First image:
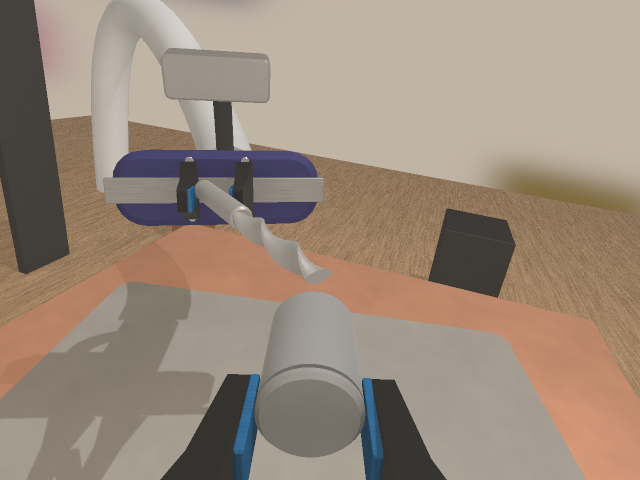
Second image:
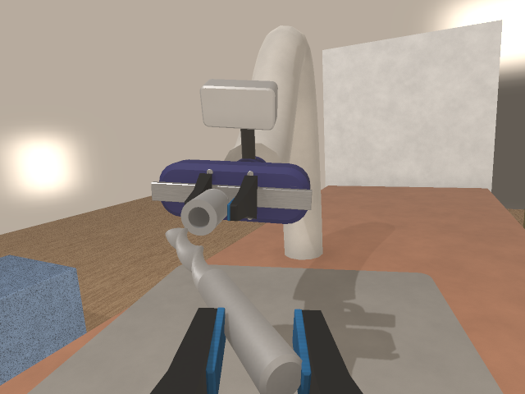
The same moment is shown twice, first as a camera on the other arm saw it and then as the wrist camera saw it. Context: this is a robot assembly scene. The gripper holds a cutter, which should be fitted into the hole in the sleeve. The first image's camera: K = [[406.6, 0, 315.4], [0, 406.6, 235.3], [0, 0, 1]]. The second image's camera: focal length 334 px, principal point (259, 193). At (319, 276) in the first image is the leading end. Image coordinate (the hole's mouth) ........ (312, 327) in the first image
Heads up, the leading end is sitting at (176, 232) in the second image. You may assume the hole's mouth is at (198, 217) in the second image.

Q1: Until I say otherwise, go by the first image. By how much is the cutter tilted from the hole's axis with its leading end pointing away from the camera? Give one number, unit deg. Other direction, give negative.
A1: 2.8

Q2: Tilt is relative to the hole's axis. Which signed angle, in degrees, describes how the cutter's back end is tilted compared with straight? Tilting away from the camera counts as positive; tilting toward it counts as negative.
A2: -2.8°

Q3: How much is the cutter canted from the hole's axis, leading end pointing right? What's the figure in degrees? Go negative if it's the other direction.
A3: 34.8

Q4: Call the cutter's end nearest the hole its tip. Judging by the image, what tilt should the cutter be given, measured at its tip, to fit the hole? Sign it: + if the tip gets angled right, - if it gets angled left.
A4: -34.8°

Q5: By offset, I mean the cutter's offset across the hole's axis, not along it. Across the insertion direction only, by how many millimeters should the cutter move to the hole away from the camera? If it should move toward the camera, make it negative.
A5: +0.7 mm

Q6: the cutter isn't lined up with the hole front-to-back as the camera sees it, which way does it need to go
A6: back, away from the camera

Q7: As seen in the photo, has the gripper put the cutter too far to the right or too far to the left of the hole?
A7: It has put it too far to the right.

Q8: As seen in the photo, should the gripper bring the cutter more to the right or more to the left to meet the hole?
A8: It should bring it more to the left.
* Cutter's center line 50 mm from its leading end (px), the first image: (254, 228)
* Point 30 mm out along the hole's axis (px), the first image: (314, 278)
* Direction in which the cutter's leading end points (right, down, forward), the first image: [0.56, 0.35, -0.75]
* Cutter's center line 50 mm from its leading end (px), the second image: (202, 269)
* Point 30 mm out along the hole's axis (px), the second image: (179, 234)
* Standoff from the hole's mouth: 29.9 mm
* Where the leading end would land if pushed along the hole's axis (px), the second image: (196, 216)
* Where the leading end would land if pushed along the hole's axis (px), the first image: (318, 325)

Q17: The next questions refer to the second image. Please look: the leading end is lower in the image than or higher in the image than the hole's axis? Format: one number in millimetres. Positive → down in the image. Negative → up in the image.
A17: -0.8

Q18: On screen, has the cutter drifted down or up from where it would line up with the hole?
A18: Up
